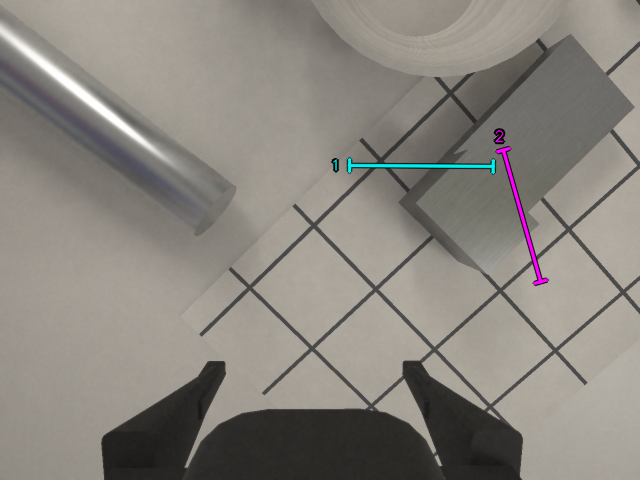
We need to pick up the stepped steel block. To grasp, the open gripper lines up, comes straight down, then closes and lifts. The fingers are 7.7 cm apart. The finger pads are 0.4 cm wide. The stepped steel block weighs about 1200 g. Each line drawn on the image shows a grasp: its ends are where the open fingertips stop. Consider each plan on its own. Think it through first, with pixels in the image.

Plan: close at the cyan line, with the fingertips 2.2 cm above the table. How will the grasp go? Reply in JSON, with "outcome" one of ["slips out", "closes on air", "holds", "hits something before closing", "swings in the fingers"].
Open fingertips: (349, 165) and (493, 166)
Way in: clear.
The fingers overlap it by 1.3 cm from their tips.
They meet a corner or a slope.
That's too steep for friction to hold.
Answer: {"outcome": "slips out"}

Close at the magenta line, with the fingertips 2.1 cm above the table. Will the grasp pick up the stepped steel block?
Open fingertips: (503, 150) and (540, 281)
Way in: clear.
The fingers overlap it by 1.5 cm from their tips.
They meet a corner or a slope.
That's too steep for friction to hold.
Answer: No
